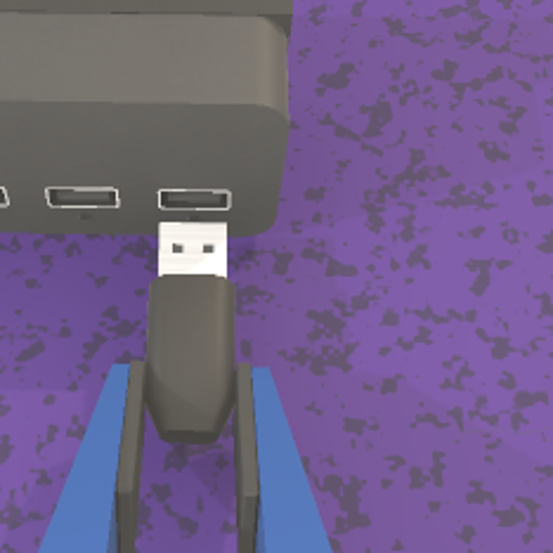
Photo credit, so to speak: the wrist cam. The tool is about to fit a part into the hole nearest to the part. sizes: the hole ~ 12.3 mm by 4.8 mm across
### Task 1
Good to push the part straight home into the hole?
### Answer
Yes. It's lined up and straight, so guide it straight in.
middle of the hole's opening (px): [194, 199]
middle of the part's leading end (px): [193, 229]
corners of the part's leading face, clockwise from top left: [159, 221], [227, 222], [226, 237], [160, 236]
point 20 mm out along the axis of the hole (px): [192, 293]
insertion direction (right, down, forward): [0.03, -0.91, 0.40]
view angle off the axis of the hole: 53°
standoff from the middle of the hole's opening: 6.5 mm
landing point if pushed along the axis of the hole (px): [194, 199]
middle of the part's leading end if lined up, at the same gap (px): [193, 229]
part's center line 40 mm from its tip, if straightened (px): [188, 433]
